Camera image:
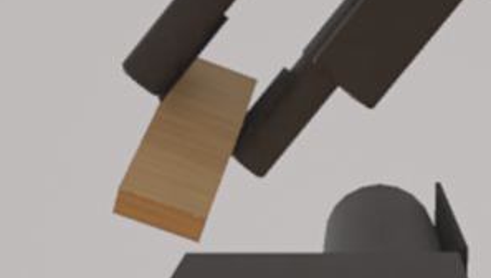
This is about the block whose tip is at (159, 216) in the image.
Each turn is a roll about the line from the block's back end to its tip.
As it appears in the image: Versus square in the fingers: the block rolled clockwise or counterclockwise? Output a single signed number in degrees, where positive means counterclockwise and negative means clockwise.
23
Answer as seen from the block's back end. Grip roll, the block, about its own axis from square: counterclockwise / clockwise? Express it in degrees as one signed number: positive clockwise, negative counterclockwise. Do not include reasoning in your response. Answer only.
23
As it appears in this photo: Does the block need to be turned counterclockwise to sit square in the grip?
No
